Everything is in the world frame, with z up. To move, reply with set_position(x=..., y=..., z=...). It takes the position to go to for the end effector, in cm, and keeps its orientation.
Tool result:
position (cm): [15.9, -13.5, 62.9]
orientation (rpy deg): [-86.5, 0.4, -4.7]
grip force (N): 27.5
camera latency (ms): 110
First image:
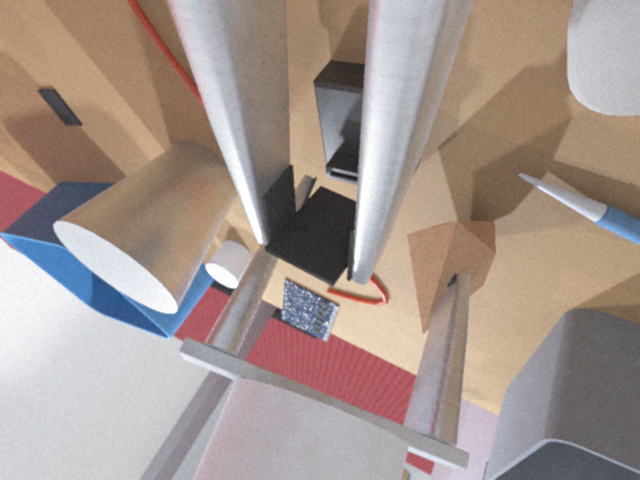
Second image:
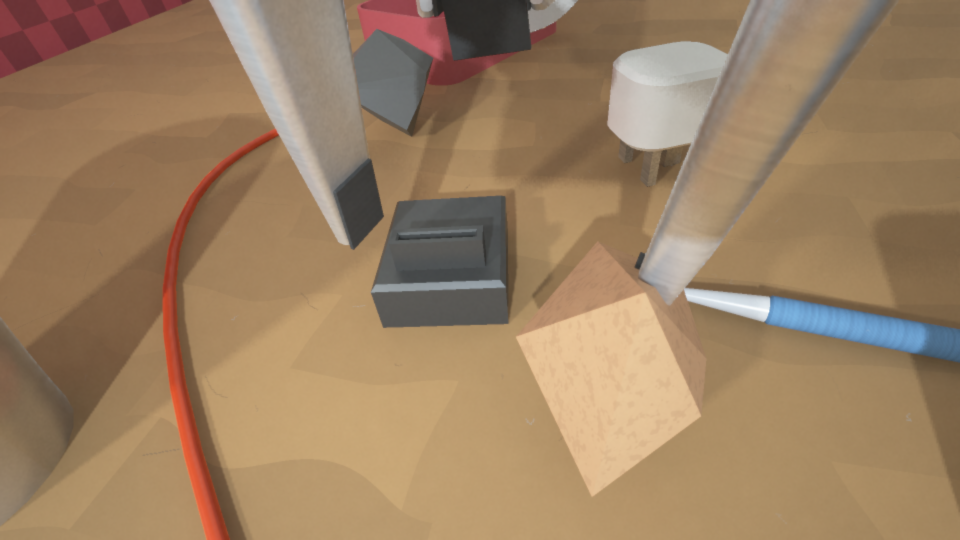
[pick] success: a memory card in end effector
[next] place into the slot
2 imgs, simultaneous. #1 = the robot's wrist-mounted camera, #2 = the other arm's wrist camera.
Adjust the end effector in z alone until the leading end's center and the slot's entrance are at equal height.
set_position(x=15.9, y=-13.5, z=58.7)
